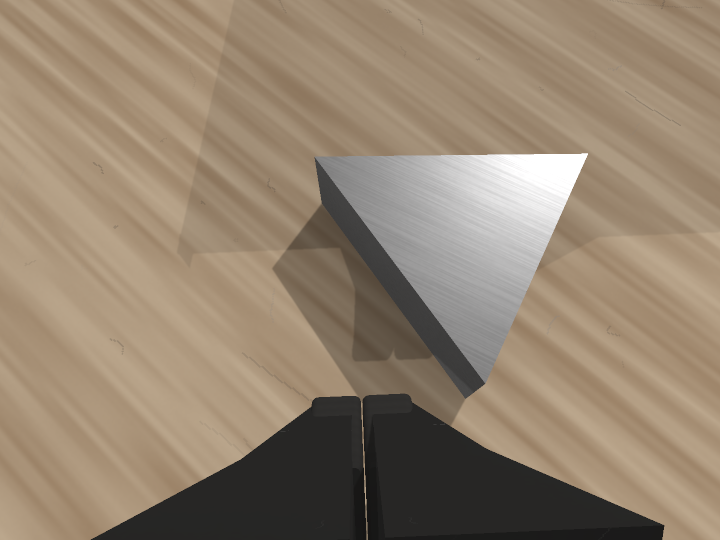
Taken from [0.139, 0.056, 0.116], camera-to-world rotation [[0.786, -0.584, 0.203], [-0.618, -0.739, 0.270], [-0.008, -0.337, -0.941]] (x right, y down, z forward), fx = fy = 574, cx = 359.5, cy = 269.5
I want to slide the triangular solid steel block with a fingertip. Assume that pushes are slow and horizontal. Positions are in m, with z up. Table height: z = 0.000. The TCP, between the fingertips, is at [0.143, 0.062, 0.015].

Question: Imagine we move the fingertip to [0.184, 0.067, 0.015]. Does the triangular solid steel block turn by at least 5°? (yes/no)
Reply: yes

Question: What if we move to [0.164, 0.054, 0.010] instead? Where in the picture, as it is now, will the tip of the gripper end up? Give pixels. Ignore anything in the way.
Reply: [478, 398]

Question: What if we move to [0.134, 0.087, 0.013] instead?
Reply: [237, 351]

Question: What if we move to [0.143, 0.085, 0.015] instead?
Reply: [282, 328]

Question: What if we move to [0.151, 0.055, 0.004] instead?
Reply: [416, 439]

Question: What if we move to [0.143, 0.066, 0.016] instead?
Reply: [346, 411]

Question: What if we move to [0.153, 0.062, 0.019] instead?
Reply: [407, 395]
